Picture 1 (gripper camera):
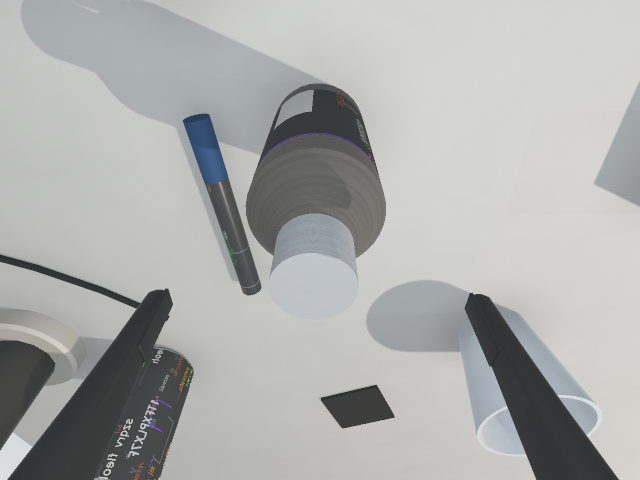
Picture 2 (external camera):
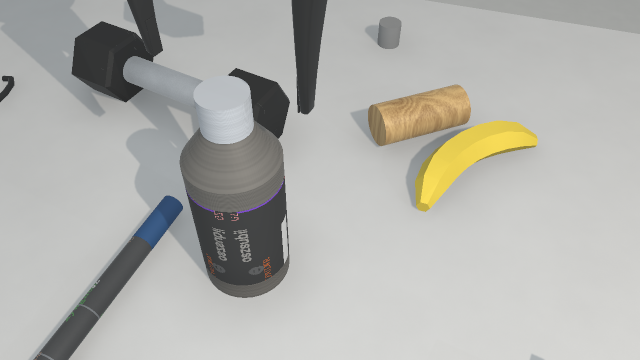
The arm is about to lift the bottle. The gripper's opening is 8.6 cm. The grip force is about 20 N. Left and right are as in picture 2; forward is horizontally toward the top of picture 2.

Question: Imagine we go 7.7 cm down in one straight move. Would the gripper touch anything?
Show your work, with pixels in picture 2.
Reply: Path of the gripper's tip: [226, 79] to [241, 186]
Height above the table: 15.3 cm to 7.5 cm
Nothing is in the way.
Answer: No.
